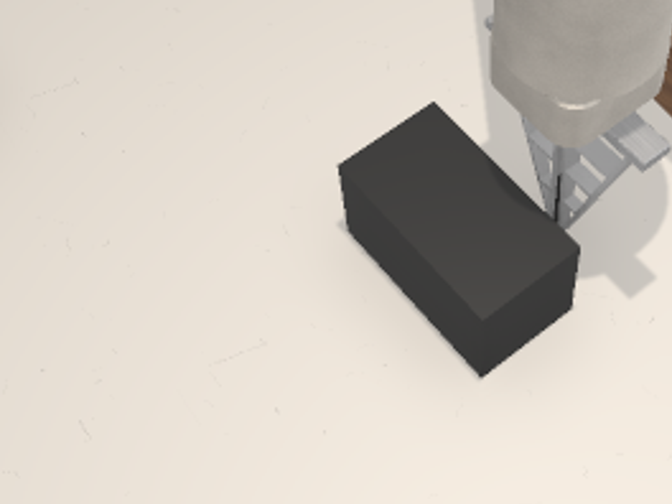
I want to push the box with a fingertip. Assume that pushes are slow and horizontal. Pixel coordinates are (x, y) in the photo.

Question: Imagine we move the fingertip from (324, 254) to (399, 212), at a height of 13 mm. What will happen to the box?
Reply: It slides, and turns clockwise by about 15° (seen from above).
